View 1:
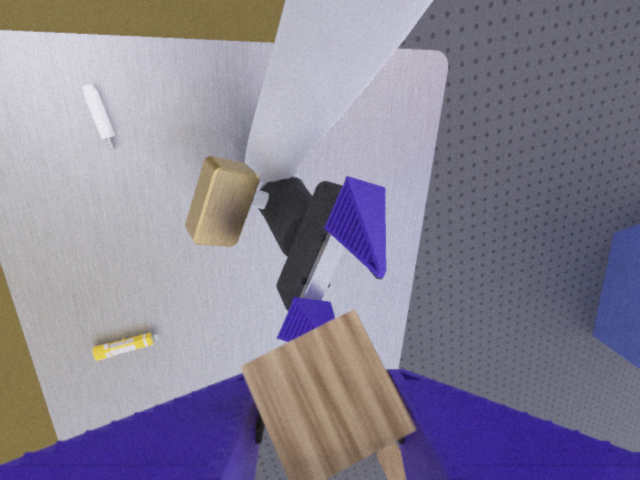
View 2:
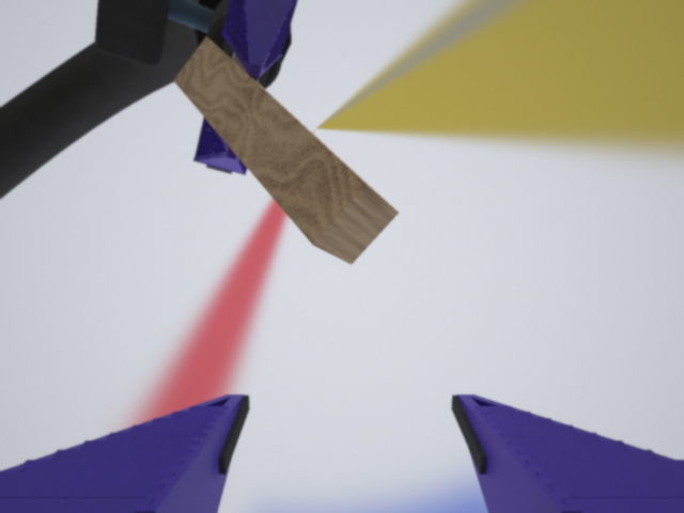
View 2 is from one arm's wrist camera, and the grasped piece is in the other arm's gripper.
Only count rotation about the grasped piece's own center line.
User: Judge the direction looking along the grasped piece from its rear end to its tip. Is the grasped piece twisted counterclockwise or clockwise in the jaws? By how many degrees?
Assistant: counterclockwise, 26.3°
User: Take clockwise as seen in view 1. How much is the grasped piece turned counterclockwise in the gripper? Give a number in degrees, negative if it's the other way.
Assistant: +26.3
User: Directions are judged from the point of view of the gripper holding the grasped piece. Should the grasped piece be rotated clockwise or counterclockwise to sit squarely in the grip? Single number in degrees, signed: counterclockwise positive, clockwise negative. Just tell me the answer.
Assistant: -26.3
